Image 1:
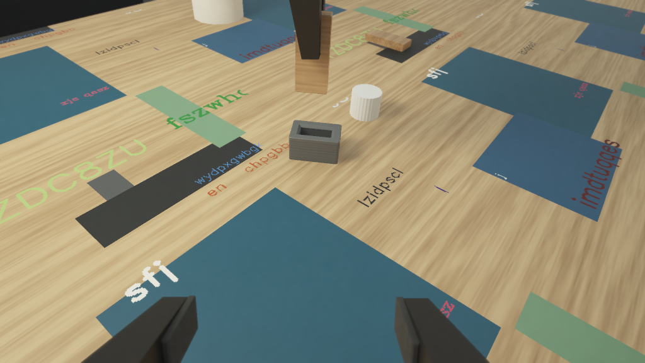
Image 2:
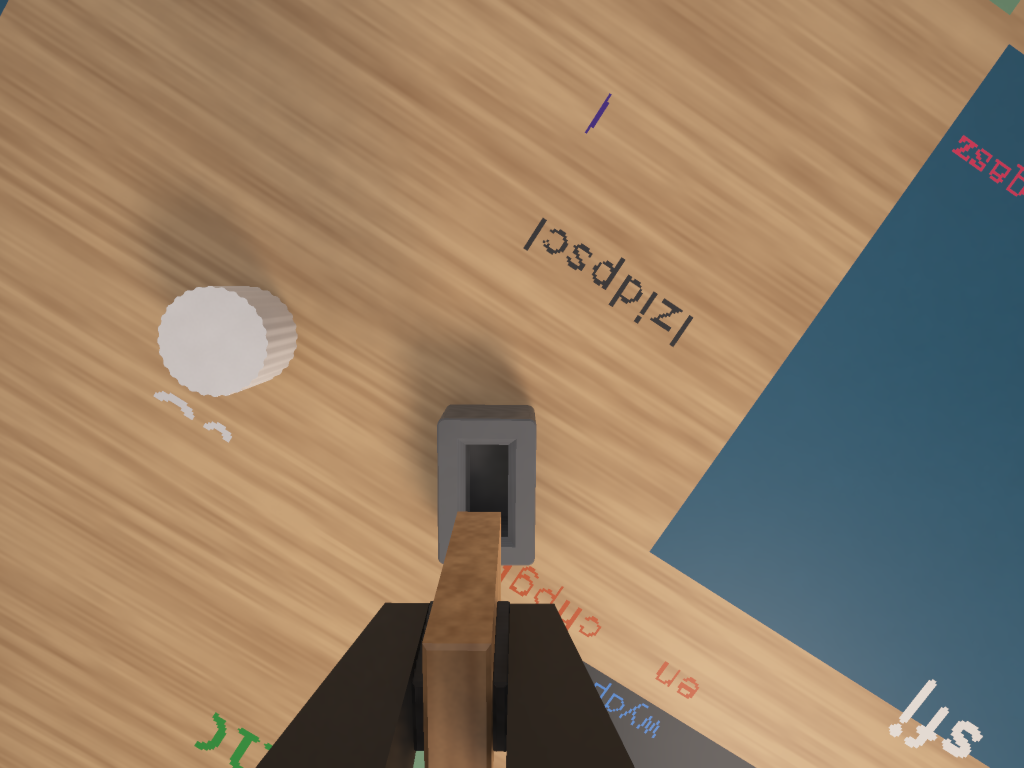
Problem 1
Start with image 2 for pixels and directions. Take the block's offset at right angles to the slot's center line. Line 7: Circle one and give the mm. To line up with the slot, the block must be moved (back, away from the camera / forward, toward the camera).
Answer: Forward, toward the camera, 4.5 mm

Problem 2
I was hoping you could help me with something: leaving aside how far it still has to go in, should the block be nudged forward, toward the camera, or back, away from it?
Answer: forward

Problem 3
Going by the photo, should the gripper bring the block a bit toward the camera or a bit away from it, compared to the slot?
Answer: A bit toward the camera, 4.5 mm.

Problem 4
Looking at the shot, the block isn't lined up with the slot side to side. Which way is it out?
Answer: Right
